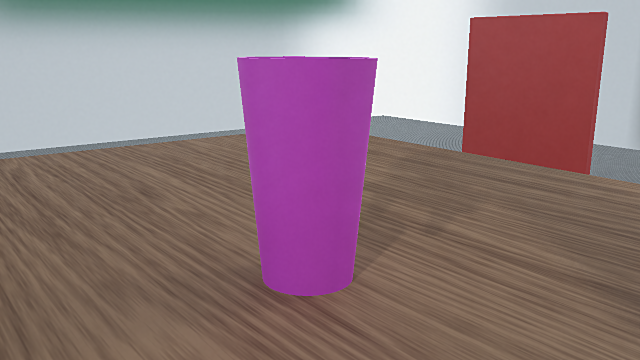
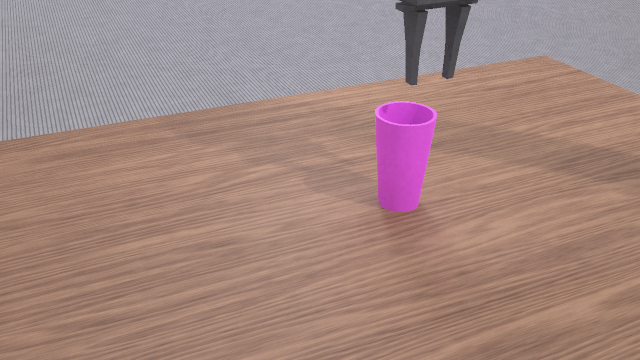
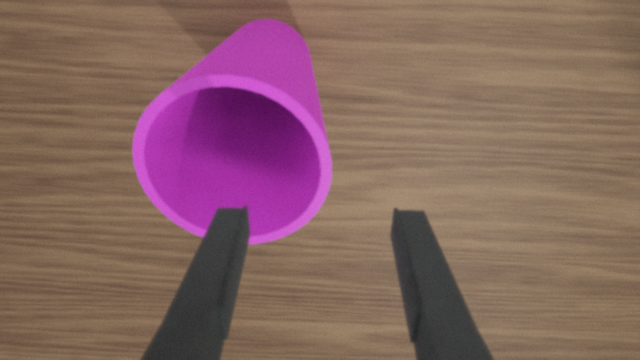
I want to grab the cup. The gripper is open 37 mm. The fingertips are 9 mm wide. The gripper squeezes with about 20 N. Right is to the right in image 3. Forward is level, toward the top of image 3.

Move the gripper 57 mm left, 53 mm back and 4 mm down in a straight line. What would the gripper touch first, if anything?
Nothing
